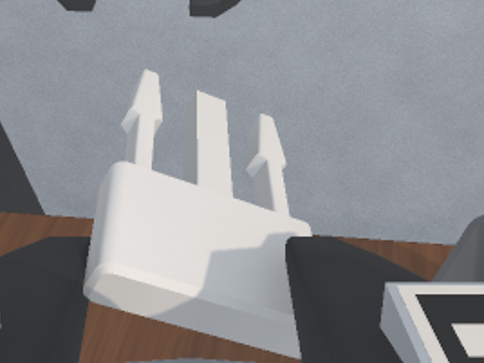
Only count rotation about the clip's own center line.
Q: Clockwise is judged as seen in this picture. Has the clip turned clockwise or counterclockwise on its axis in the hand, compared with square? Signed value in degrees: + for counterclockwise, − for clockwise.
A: -26
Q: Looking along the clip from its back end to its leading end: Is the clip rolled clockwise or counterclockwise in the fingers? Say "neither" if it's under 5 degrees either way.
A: clockwise
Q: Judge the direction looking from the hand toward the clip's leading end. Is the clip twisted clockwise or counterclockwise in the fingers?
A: clockwise
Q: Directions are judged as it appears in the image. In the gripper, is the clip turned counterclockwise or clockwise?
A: clockwise
